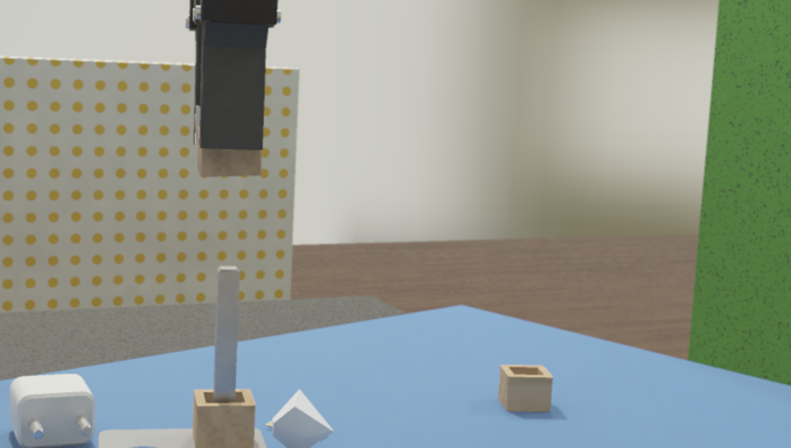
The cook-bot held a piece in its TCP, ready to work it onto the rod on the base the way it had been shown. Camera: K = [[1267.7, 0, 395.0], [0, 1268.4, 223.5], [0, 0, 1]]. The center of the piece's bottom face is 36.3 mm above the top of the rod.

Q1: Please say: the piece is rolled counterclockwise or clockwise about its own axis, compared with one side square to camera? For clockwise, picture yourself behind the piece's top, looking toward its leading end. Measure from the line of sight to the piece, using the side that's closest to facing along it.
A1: counterclockwise
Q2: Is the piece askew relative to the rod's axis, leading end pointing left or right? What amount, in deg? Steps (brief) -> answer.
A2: Leading end at (229, 172)
10 mm back along its center line: (228, 146)
If it were straight, that would be at (230, 146)
The difference has a component of 1.4 px left
At about 2.69 px/mm, that's 1.4 / 2.69 = 0.5 mm
Its top leans asin(0.5 / 10) = 3° that way, so its leading end points right
So: right, 3 deg
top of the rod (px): (228, 267)
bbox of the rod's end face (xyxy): [220, 266, 236, 269]
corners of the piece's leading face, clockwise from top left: (197, 170), (255, 169), (262, 175), (201, 177)
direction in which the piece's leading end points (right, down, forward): [0.00, 0.99, 0.16]
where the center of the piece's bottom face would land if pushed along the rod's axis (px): (226, 267)
